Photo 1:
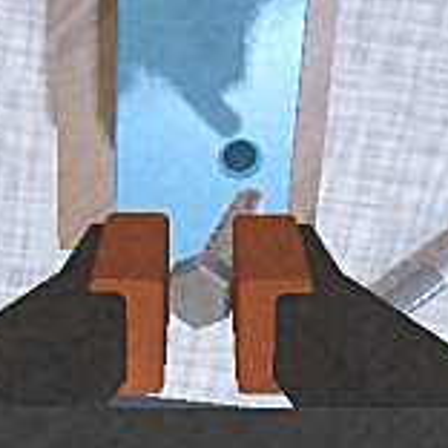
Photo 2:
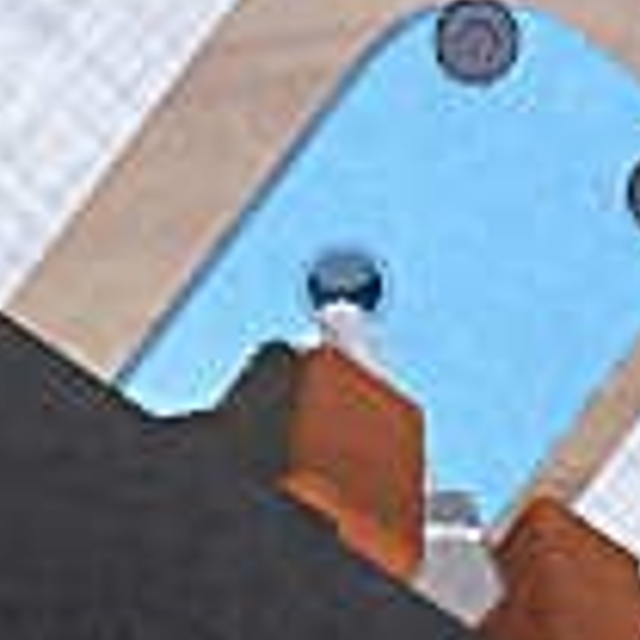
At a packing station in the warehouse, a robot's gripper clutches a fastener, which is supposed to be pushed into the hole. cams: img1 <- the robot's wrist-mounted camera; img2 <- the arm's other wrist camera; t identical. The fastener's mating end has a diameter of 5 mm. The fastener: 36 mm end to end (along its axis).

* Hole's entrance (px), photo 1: (240,158)
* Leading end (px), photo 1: (250,203)
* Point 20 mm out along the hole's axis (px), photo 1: (251,214)
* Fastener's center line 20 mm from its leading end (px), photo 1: (223,250)
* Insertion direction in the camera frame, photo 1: [-0.06, -0.41, 0.91]
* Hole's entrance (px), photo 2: (344,289)
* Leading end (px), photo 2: (339,332)
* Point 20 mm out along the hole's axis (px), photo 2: (346,325)
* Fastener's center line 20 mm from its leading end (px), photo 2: (387,461)
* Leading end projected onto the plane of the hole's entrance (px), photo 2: (338,298)
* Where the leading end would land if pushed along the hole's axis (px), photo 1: (240,154)
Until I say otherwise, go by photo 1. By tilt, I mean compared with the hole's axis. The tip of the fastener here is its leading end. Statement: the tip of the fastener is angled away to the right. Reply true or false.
true
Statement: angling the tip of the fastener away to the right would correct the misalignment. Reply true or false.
false
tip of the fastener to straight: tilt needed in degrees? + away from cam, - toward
-11°
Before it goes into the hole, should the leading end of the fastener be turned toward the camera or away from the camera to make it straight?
toward
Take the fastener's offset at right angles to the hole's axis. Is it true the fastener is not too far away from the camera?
Yes
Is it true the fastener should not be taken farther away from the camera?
No
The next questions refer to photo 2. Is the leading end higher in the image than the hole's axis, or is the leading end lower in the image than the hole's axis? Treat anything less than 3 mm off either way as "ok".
ok
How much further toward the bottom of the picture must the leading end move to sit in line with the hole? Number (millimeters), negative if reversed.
-1
